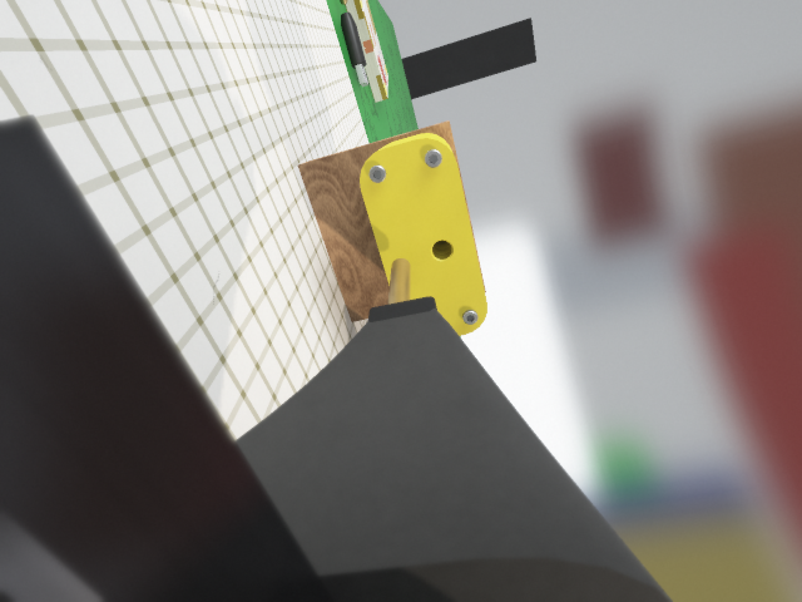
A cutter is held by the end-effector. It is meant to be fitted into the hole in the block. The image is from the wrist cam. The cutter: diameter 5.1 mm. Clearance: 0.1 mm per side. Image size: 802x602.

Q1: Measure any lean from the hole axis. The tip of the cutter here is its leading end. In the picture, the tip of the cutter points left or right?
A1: left

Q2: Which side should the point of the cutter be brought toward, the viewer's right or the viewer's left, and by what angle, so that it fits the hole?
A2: The viewer's right, 2.9°

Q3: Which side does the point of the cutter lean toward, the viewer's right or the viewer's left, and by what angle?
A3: The viewer's left, 2.9°

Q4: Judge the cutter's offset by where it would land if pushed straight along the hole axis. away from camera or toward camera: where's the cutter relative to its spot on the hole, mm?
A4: away from camera, 3.8 mm

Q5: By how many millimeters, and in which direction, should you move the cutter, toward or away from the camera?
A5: 3.8 mm toward the camera

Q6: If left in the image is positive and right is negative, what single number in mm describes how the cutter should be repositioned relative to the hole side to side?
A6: -10.6 mm

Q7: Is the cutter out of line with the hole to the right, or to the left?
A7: left

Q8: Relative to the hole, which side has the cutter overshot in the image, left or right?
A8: Left

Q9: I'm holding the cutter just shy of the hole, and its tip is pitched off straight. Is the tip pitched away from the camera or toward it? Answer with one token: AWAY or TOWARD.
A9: TOWARD

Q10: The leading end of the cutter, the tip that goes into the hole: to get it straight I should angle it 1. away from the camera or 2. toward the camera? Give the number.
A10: 1
